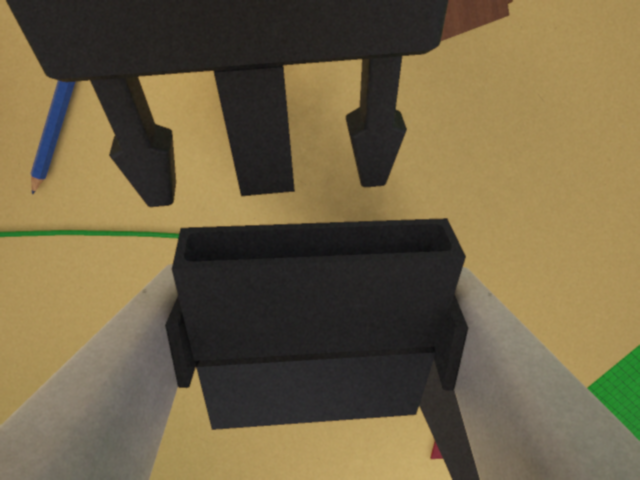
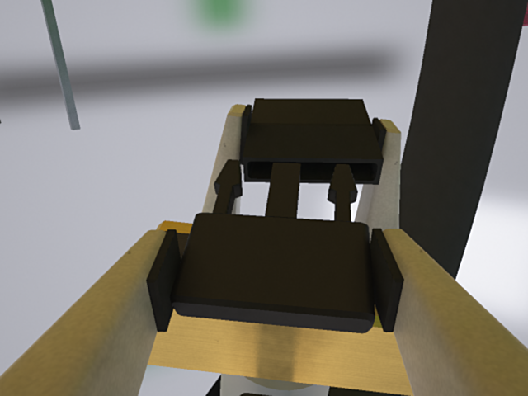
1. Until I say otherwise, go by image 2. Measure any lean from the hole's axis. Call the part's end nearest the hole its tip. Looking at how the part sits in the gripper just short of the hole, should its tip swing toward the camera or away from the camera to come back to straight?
Its tip should swing 10° away from the camera.
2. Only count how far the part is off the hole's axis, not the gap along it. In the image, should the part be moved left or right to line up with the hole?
Right
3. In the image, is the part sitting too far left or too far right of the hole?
Left
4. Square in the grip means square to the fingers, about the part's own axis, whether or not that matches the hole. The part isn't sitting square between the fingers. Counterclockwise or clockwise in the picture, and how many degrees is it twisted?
Counterclockwise, 2°
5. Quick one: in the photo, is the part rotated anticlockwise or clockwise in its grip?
It's rotated anticlockwise in its grip.
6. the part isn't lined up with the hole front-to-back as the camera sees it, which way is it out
forward, toward the camera
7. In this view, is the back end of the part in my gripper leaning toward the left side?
Yes
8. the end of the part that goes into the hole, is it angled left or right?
right
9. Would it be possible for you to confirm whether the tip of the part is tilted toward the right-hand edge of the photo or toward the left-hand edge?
It is tilted toward the right-hand edge.
